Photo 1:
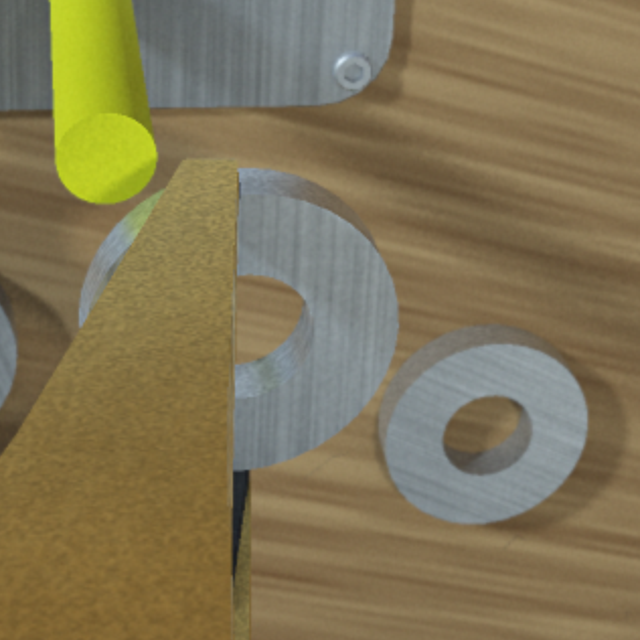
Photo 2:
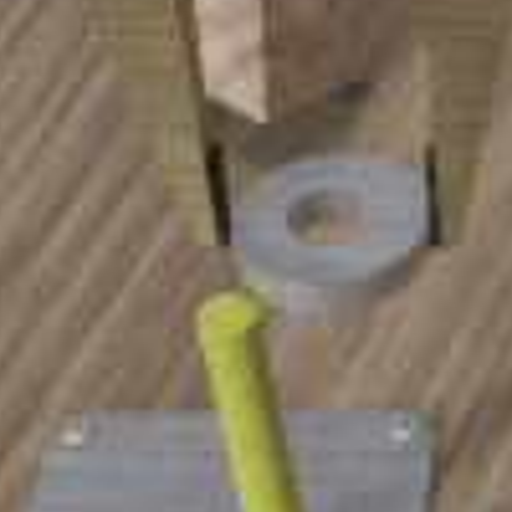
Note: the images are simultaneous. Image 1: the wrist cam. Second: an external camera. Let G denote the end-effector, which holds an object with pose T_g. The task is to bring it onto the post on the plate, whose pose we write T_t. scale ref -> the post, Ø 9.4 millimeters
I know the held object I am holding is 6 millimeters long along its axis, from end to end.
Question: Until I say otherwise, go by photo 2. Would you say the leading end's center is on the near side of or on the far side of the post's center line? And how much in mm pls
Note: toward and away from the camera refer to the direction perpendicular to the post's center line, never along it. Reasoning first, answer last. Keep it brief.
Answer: Photo 2: leading end at [335, 247], post at [226, 314]
Photo 1: leading end at [235, 305], post at [106, 158]
Let g be the gap along the axis, d the offset away from photo 2's camera, and s the offset to the right in photo 2
s ≈ 18.3 mm
In photo 2 it looks 6.1 mm out along the axis: 0.73 g + 0.68 d - 0.01 s = 6.1
In photo 1 it looks 11.0 mm across the axis (right is positive): 0.98 d + 0.2 s = 11.0
Solving: g = 1.6 mm, d = 7.5 mm
Final answer: Far side, 7.5 mm

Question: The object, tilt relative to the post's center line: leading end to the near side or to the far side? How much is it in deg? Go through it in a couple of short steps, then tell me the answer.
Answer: Leading end at [335, 247]
10 mm back along its center line: [327, 197]
If it were straight, that would be at [325, 199]
The difference has a component of 1.3 px to the far side
At about 4.41 px/mm, that's 1.3 / 4.41 = 0.3 mm
Its tail end leans asin(0.3 / 10) = 2° that way, so its leading end points to the near side
Final answer: Near side, 2°

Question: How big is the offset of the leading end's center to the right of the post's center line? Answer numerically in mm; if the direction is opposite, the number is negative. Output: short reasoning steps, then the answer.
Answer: Leading end at [335, 247], post at [226, 314]
Gap along the axis ≈ 1.7 mm
Pushed straight on, it lands at [337, 255]
Its miss has a component of 120.8 px right
Scale that way ≈ 6.6 px/mm
Offset = 120.8 / 6.6 = 18.3 mm
Final answer: 18.3

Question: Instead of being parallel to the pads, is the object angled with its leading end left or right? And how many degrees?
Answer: Can't tell exactly from this view: probably between 7° left and 23° right. I'd look again from closer, or from another side.

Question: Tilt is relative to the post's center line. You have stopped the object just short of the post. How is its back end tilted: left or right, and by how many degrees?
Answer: Right, 2°

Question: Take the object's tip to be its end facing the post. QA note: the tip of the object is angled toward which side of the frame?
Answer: Left

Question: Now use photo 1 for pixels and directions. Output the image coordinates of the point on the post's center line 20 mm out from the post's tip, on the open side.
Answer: [116, 253]

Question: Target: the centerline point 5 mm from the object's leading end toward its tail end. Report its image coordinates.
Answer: [242, 331]

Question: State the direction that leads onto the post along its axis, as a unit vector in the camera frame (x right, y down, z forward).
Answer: [-0.23, -0.36, 0.91]

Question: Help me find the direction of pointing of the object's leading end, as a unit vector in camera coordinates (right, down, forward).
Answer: [-0.26, -0.37, 0.89]

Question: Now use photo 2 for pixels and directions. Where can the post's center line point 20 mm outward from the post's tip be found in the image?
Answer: [203, 217]

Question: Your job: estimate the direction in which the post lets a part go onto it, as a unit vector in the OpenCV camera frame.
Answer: [0.14, 0.70, 0.70]

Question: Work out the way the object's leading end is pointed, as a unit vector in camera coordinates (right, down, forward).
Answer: [0.12, 0.72, 0.68]

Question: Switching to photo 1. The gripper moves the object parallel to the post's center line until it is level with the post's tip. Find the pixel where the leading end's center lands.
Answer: [233, 297]
